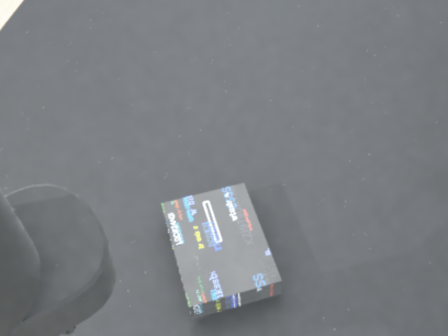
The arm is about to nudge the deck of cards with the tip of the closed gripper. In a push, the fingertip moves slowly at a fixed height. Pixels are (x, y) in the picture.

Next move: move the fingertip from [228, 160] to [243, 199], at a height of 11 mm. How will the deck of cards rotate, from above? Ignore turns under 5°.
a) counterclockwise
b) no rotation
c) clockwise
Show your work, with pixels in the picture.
In the picture, it goes mostly down.
The center of mass is at [219, 247].
The push's line passes right of the center of mass.
Pushing down, right of the center of mass, turns it clockwise.
Answer: c
